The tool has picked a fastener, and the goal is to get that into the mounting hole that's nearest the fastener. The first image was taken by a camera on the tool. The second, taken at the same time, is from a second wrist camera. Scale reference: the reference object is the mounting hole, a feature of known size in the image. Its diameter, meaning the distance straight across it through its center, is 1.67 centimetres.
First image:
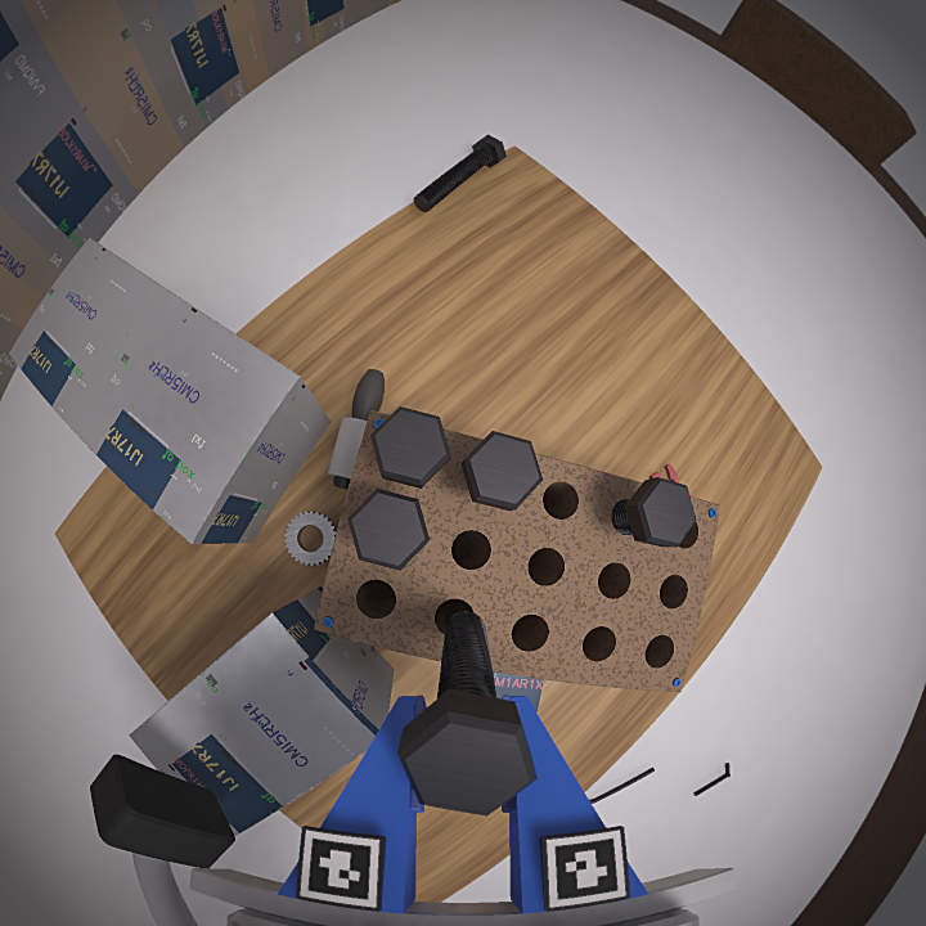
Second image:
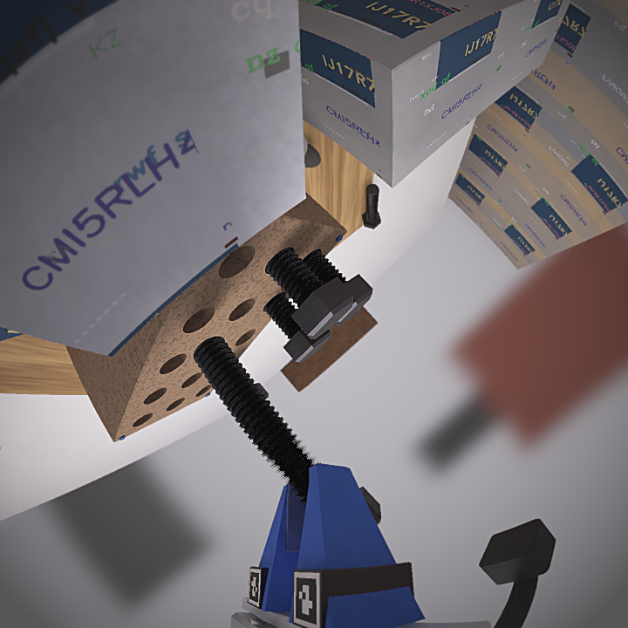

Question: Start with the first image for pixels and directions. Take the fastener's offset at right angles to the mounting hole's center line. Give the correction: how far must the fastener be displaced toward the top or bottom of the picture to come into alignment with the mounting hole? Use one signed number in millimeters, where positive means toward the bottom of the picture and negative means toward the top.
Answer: -2 mm

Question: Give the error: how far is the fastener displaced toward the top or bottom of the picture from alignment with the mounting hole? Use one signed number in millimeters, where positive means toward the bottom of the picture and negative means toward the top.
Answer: +2 mm

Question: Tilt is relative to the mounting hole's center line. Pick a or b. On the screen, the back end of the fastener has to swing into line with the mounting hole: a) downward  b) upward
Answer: b

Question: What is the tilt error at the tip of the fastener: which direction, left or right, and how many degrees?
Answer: Right, 6°

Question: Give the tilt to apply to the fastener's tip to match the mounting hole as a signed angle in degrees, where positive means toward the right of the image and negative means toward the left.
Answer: -6°

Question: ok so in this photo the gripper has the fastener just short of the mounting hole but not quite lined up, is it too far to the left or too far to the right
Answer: too far to the right

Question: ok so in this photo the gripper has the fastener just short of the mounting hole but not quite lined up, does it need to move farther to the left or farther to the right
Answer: farther to the left
